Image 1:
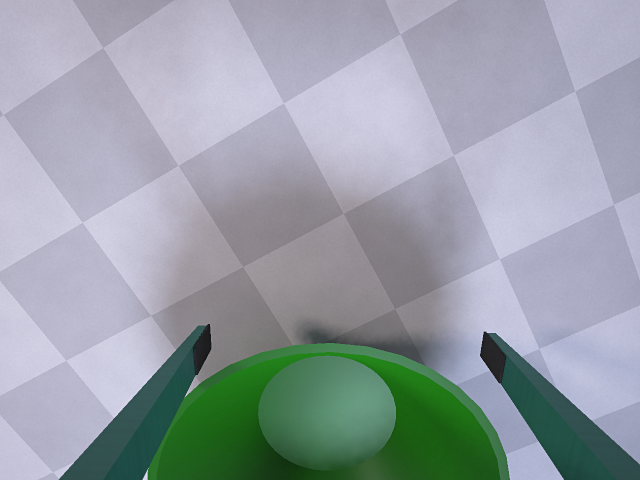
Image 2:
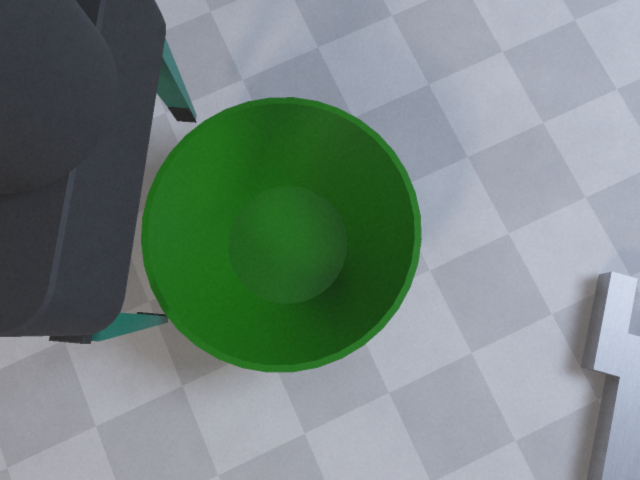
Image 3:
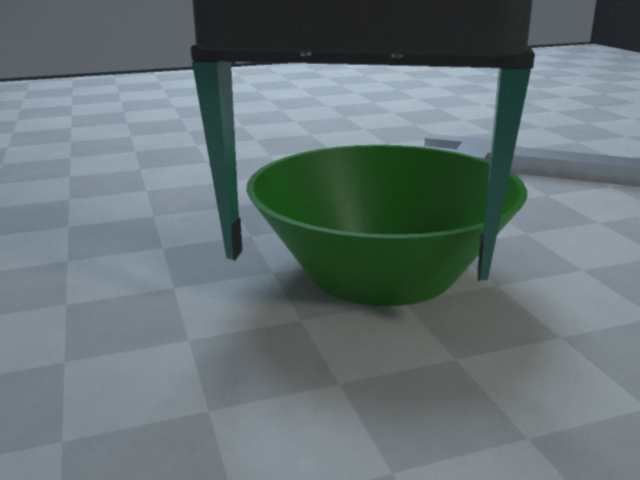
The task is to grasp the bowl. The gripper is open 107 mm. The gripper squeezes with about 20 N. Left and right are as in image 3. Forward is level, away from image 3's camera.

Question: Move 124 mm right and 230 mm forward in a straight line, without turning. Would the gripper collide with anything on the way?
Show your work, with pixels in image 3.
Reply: Path of the gripper's tip: (354, 265) to (504, 130)
Height above the table: 32 mm to 32 mm
After 7 mm, a finger hits the bowl at (488, 224).
Answer: Yes
